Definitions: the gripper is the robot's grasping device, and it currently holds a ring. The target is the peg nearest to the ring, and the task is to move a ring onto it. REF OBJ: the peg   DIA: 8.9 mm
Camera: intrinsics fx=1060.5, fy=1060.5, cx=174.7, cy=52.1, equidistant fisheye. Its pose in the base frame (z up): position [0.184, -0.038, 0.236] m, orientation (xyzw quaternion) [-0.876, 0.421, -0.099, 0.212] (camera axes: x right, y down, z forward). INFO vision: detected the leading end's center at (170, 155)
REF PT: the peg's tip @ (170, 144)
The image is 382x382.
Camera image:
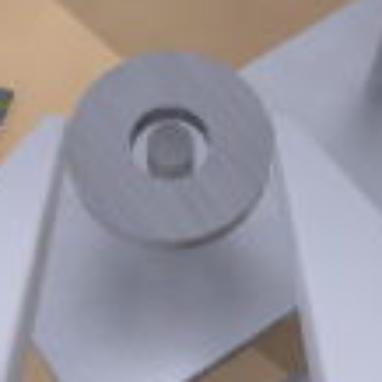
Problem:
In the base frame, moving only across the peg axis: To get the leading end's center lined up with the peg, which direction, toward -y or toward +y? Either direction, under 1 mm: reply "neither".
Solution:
+y
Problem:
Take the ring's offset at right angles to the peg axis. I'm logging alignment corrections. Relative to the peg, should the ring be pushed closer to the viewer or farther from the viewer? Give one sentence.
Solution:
It should be pushed farther from the viewer.
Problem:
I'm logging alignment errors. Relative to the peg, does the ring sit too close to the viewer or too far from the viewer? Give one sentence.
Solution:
It sits too close to the viewer.
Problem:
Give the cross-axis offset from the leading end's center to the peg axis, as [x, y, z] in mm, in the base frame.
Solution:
[2.0, 1.5, 0.0]
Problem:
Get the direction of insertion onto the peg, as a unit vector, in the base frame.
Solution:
[0.00, 0.00, -1.00]
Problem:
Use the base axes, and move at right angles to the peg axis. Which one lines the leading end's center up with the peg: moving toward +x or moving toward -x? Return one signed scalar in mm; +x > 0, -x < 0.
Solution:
+2
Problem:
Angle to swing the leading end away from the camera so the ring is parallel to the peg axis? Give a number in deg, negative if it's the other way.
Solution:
+1
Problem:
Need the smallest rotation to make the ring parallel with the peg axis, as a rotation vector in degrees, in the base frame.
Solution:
[1, 0, 0]
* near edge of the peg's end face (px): (170, 166)
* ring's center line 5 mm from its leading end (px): (169, 145)
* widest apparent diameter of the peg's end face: 48 px
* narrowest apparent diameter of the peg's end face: 44 px
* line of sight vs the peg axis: 22°
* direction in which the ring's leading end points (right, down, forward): [0.02, 0.47, 0.88]
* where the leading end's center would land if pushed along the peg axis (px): (170, 156)
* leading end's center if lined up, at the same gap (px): (170, 143)
